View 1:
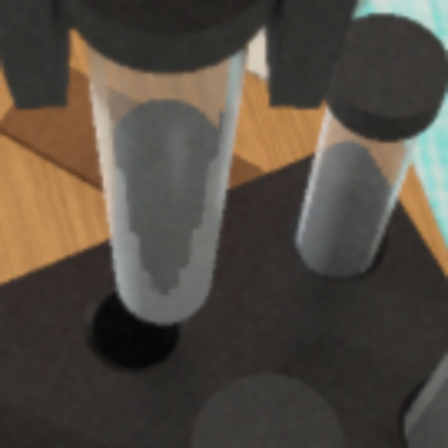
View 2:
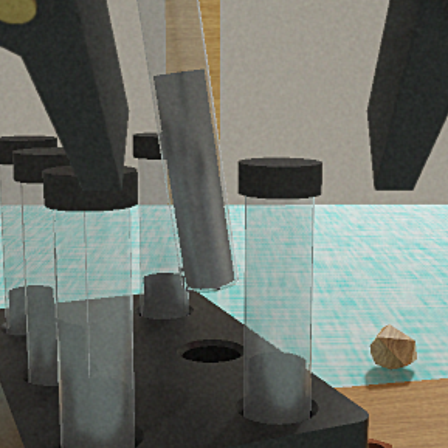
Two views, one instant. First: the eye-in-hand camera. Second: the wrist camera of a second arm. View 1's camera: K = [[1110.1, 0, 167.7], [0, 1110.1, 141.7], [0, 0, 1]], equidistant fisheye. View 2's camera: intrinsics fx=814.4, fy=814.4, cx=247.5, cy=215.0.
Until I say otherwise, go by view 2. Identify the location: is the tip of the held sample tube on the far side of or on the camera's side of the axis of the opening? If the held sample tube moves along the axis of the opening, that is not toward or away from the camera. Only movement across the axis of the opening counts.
camera's side
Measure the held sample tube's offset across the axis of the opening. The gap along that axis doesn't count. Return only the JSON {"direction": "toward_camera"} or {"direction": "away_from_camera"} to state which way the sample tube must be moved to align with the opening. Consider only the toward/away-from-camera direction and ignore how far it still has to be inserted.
{"direction": "away_from_camera"}
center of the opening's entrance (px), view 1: (136, 324)
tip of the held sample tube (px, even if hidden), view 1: (164, 279)
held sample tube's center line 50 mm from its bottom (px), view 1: (165, 182)
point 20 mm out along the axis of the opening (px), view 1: (133, 284)
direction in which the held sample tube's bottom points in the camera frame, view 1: [-0.01, 0.38, 0.92]
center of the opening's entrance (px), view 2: (211, 350)
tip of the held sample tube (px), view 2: (211, 285)
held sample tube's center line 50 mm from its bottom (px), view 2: (185, 114)
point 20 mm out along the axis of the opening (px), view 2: (211, 286)
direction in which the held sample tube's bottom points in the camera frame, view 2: [0.14, 0.97, 0.18]
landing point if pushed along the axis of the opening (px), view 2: (211, 356)
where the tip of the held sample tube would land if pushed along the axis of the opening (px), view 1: (164, 323)
